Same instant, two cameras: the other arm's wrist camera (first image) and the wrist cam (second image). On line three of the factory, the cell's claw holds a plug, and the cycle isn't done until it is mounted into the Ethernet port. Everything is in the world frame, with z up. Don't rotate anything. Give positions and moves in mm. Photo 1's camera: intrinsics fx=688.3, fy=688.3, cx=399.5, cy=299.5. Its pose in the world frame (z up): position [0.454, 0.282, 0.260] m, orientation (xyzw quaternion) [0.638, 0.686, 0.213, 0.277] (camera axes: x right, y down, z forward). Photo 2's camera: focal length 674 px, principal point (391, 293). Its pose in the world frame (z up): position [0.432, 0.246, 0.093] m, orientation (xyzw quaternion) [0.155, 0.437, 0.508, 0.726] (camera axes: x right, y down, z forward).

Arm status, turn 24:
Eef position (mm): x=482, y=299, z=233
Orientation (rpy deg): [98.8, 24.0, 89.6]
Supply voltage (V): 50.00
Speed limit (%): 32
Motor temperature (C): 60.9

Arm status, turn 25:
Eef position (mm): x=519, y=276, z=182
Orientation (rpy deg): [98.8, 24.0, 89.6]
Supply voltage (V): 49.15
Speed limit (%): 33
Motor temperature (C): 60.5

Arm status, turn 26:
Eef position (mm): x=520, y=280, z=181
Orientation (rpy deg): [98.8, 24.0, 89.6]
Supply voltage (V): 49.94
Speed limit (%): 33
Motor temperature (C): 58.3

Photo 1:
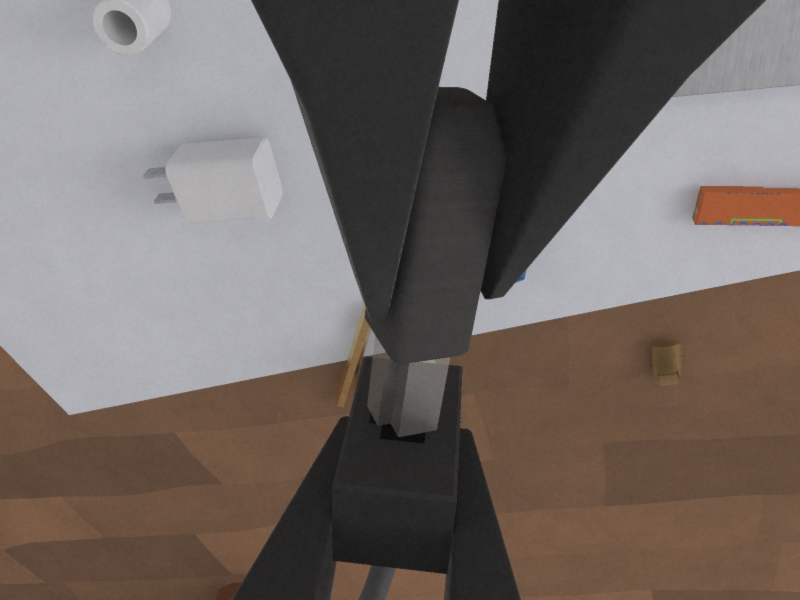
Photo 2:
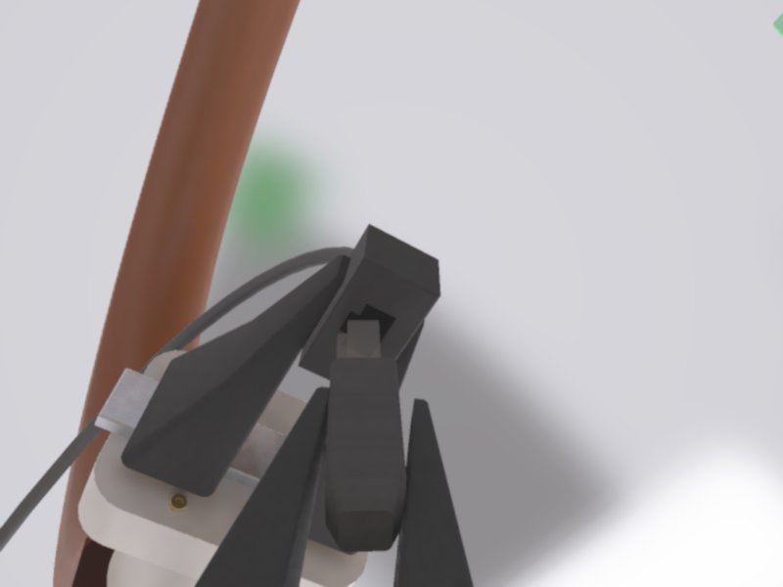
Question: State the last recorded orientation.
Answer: [98.8, 24.0, 89.6]
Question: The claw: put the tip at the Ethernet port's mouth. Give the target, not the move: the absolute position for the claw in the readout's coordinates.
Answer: x=522, y=280, z=180
